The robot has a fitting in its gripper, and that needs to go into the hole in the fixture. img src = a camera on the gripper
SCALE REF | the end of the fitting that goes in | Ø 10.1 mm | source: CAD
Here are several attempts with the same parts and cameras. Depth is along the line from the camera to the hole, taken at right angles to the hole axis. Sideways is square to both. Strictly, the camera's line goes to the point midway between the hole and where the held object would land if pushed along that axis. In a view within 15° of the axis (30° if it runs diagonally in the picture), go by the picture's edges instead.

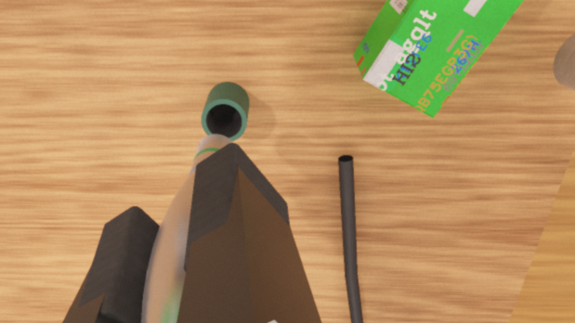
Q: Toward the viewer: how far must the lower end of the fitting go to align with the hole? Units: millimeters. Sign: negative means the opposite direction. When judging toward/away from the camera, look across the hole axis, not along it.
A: 0.0

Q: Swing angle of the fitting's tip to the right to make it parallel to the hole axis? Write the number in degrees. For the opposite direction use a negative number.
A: 0
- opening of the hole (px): (224, 121)
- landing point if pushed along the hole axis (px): (224, 121)

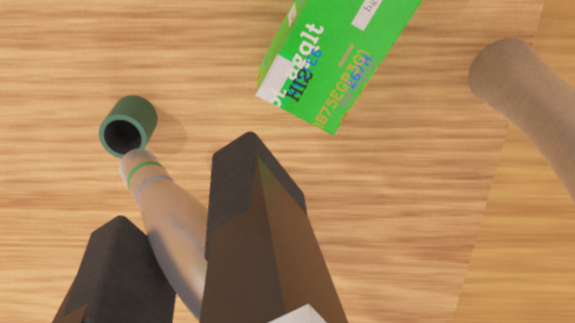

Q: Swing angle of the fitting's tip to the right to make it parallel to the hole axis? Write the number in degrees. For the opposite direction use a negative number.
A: 24
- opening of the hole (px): (122, 137)
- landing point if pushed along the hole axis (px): (149, 143)

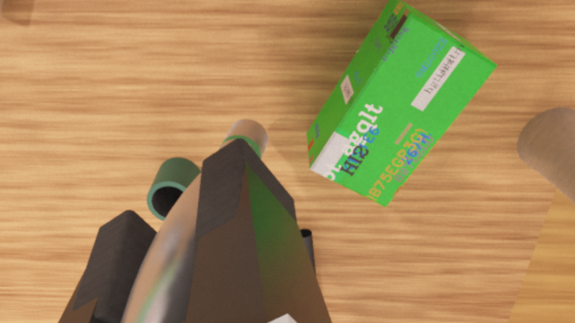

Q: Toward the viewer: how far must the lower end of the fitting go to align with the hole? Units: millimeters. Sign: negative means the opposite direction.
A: -26.0

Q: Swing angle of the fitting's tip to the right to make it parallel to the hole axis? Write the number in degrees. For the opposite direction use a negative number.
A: -8
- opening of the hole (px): (170, 202)
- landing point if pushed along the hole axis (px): (249, 134)

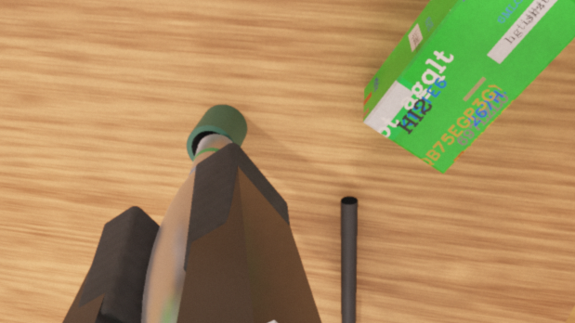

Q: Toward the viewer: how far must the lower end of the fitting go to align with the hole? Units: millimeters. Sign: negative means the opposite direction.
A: -1.6

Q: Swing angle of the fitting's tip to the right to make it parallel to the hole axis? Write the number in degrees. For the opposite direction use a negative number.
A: 7
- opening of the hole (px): (210, 149)
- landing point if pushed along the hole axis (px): (218, 148)

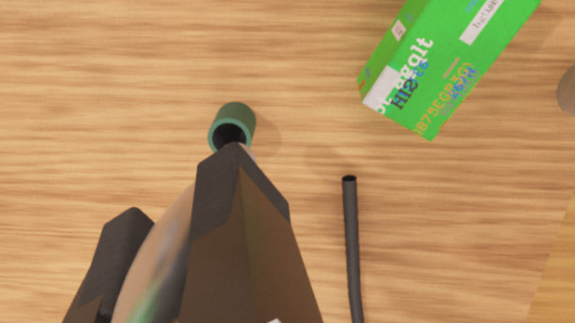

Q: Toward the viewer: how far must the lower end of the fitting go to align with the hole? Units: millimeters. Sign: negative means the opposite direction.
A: -5.5

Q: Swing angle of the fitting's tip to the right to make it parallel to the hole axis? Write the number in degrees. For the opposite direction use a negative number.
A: -5
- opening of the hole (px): (229, 139)
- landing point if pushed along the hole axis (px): (247, 127)

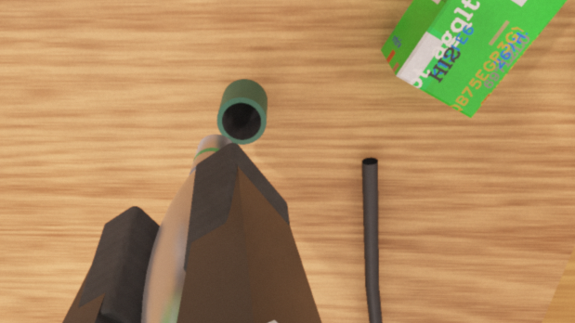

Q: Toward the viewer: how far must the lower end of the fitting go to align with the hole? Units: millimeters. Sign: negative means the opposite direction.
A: 5.3

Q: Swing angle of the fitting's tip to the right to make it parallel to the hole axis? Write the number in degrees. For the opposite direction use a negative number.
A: 0
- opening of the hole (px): (241, 121)
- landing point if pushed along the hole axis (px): (220, 136)

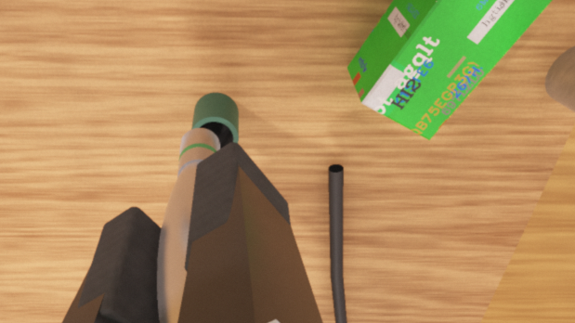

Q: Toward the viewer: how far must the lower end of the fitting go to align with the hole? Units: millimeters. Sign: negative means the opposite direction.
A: -4.0

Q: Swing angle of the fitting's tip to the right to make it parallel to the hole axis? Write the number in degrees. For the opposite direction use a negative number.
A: 3
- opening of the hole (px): (214, 138)
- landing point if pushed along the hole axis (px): (202, 124)
